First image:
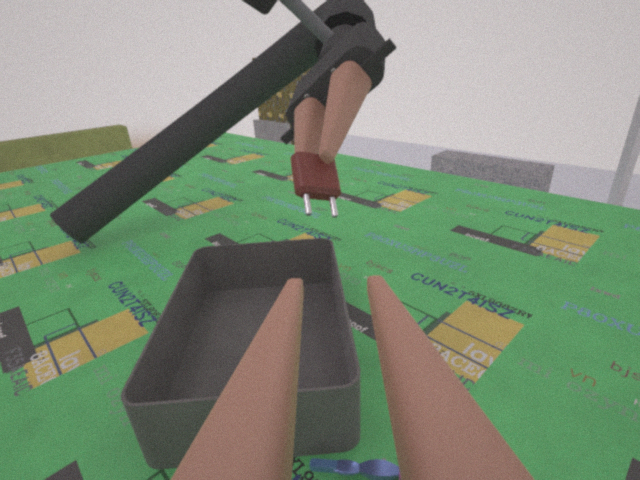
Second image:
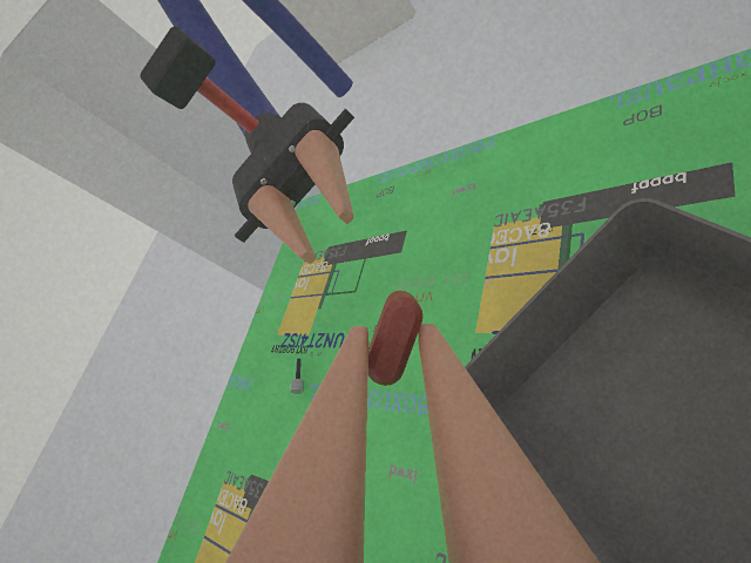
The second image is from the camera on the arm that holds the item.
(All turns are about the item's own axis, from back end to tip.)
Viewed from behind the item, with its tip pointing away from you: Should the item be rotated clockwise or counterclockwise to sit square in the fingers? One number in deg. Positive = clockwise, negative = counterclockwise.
-22
